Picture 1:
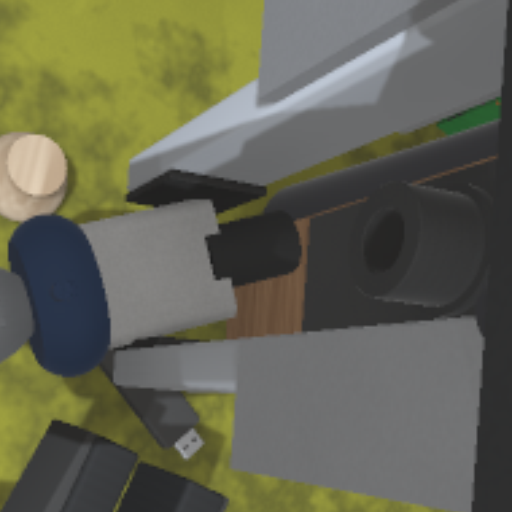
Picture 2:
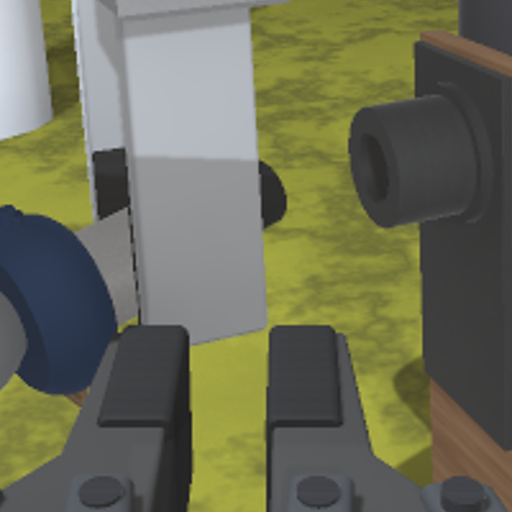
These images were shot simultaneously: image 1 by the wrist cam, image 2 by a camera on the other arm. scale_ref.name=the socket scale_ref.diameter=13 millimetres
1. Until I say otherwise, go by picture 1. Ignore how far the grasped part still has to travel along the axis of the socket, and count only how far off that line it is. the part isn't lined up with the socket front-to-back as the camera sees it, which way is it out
forward, toward the camera
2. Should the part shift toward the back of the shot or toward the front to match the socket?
Toward the back
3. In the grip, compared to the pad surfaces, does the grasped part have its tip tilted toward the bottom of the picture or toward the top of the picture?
Up
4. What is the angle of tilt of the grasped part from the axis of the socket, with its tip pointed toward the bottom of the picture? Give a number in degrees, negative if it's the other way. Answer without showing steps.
-20
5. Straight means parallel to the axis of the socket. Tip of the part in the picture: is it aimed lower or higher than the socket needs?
higher
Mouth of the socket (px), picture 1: (382,240)
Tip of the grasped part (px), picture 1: (286,241)
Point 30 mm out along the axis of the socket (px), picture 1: (250,217)
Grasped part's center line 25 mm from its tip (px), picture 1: (163,271)
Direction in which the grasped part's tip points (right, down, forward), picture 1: [0.94, -0.26, 0.23]
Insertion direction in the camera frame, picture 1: [0.93, 0.07, 0.37]
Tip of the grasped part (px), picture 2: (265,189)
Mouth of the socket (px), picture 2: (372,168)
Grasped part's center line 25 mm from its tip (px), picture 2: (150,248)
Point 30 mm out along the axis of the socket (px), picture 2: (221,197)
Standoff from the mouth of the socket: 0.0226 m
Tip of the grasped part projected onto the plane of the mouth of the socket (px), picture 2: (380,167)
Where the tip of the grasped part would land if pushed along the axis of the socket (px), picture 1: (384,257)
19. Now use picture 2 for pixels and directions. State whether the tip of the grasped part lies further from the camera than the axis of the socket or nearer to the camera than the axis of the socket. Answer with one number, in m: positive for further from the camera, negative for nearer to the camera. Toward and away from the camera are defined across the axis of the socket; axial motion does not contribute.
-0.0038
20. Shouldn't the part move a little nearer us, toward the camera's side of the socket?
No
